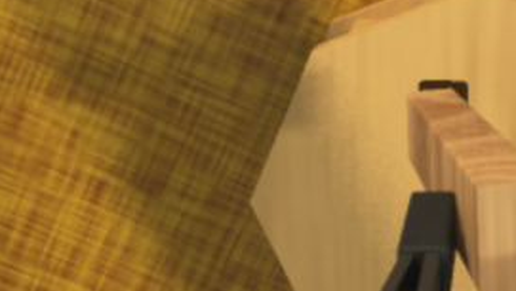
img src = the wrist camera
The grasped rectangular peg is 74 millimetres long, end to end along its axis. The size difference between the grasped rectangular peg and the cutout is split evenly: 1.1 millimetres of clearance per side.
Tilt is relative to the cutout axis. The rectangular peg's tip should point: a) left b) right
b

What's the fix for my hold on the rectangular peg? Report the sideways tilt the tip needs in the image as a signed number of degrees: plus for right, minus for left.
11°

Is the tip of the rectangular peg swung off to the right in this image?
No.

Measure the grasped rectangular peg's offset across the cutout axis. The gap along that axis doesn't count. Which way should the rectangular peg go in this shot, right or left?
It should go right.

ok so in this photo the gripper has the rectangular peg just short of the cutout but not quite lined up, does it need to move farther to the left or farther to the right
farther to the right

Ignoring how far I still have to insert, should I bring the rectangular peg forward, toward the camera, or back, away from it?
I should bring it back.

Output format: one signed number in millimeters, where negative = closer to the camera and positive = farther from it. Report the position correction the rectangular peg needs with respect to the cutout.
6.1

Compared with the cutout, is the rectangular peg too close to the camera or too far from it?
Too close

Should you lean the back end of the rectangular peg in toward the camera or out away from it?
away

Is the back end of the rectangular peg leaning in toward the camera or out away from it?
toward

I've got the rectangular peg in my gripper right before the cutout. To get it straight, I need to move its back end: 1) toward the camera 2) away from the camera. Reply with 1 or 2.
2
